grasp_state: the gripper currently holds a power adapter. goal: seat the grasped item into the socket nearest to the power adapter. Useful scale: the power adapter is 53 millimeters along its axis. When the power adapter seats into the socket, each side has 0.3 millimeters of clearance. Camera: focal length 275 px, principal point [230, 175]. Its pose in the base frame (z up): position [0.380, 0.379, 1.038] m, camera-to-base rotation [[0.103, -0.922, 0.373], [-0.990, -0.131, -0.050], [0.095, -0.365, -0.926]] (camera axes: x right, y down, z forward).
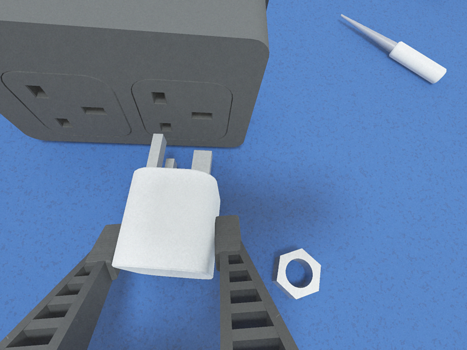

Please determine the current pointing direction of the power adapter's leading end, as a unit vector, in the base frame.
[1.00, 0.02, -0.03]

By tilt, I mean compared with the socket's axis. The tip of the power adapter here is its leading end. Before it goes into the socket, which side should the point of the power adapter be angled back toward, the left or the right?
It should be angled back toward the left.

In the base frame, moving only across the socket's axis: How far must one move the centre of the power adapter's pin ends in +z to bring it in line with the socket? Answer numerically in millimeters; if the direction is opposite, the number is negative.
9.5

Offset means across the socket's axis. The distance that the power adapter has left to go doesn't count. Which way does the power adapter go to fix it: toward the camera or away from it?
Toward the camera, 9.4 mm.

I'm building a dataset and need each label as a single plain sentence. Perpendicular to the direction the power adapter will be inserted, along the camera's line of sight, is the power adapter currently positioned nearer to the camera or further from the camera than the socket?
It is positioned further from the camera.

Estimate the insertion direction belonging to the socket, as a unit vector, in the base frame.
[0.99, 0.11, 0.00]

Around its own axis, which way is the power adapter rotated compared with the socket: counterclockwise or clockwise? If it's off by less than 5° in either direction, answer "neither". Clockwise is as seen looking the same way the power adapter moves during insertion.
counterclockwise

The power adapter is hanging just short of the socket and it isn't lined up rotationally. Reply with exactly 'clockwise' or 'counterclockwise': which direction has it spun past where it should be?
counterclockwise

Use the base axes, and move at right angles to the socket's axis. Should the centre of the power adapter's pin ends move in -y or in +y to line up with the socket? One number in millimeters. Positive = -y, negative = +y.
-1.2

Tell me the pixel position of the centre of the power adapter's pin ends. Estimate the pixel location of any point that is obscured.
[187, 150]

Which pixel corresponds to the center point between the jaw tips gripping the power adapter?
[173, 228]

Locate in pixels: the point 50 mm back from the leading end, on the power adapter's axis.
[169, 265]

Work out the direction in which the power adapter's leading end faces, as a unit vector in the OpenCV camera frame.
[0.08, -0.91, 0.40]

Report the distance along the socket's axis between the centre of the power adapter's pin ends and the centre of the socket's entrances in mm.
12.8 mm

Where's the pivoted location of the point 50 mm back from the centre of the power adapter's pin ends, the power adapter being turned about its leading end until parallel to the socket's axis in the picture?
[180, 266]

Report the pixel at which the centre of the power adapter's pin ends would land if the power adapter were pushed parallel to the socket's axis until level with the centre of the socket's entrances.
[188, 126]
